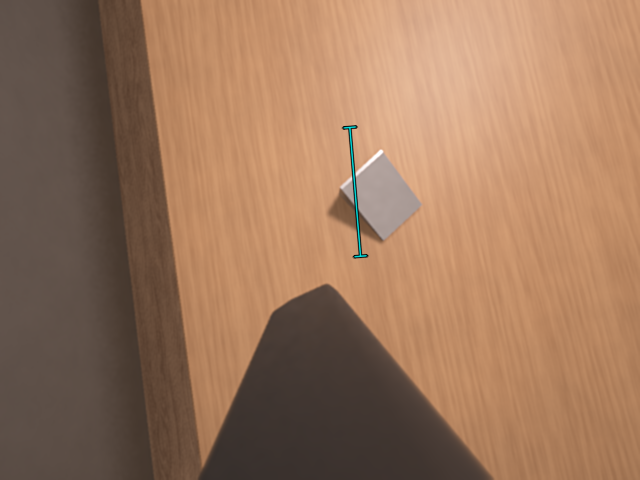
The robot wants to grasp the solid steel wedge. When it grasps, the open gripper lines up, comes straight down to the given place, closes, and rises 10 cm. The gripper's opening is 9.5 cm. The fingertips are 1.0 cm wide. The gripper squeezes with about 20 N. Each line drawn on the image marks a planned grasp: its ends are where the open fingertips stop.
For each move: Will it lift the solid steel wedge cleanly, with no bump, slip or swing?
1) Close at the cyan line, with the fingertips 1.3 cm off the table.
No.
